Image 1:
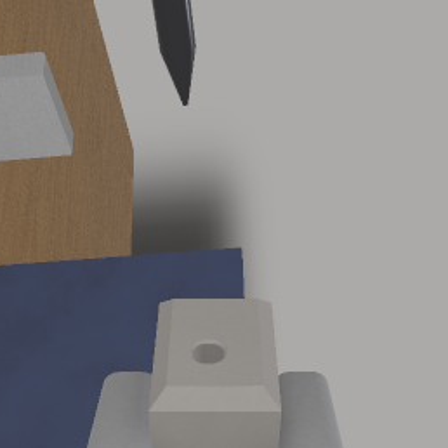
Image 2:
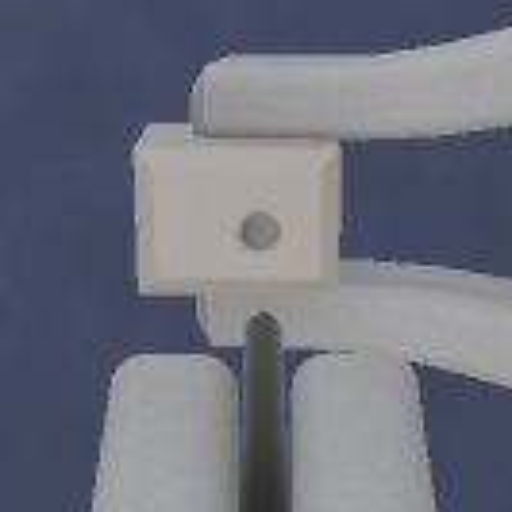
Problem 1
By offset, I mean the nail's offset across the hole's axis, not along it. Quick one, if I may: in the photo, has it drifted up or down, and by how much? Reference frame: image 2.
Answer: Down, 1.7 mm
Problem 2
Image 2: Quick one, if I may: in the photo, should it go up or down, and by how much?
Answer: Up, 1.7 mm
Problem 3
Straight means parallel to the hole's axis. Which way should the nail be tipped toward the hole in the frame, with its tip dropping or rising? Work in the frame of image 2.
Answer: dropping
